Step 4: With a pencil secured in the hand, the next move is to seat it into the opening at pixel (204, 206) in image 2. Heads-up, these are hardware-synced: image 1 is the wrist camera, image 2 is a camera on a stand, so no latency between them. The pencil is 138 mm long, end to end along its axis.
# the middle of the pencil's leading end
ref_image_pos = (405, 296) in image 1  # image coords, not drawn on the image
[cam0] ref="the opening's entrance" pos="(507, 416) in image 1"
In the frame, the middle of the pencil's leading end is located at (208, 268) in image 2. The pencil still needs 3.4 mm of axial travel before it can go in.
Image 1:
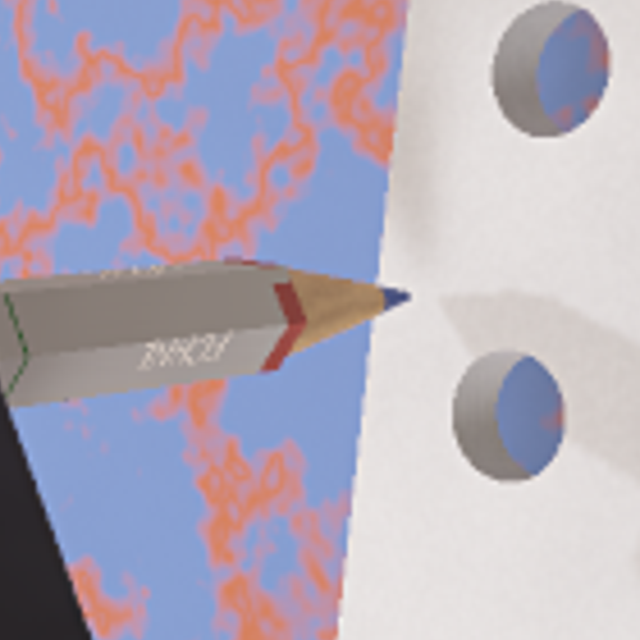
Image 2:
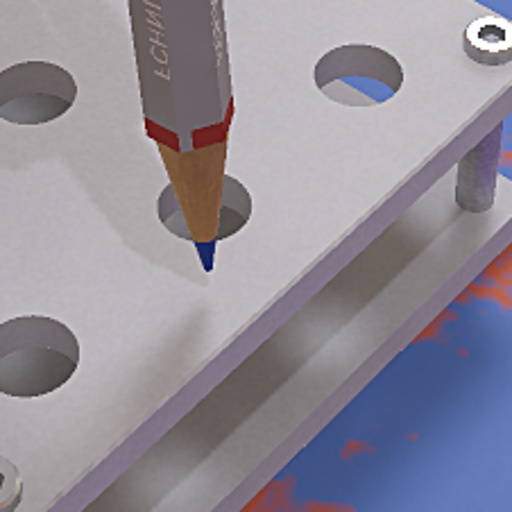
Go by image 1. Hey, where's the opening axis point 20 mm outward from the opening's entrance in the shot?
(326, 424)
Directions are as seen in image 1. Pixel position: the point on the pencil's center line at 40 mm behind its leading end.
(72, 335)
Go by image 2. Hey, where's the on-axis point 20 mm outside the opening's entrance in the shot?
(200, 76)
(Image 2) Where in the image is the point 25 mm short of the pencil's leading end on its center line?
(185, 79)
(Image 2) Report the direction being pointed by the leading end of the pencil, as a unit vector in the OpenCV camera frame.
[0.09, 0.80, 0.59]
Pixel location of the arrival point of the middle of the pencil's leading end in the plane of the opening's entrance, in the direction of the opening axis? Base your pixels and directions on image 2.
(208, 289)
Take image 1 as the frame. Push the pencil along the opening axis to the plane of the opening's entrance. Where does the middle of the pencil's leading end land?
(434, 296)
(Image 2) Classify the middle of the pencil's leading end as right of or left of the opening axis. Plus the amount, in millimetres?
0 mm
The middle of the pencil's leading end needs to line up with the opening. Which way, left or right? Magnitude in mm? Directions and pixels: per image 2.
0 mm
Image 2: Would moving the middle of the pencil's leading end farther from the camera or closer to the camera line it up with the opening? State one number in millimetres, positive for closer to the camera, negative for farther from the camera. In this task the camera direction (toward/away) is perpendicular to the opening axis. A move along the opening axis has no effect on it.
-12
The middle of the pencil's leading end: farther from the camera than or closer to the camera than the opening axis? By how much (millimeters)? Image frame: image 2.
closer, 12 mm
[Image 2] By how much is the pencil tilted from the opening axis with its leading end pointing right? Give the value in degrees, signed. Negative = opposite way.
4
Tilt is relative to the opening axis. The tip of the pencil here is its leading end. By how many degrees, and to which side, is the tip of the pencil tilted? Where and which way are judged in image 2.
4° to the right
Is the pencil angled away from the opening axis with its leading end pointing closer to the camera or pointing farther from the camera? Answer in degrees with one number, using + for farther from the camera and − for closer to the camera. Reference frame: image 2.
-7
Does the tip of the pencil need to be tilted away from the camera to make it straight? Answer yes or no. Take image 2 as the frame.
yes
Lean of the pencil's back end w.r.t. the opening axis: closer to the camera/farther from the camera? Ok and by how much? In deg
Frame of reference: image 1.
closer, 7 degrees
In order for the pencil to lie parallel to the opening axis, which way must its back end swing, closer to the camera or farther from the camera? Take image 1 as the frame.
farther
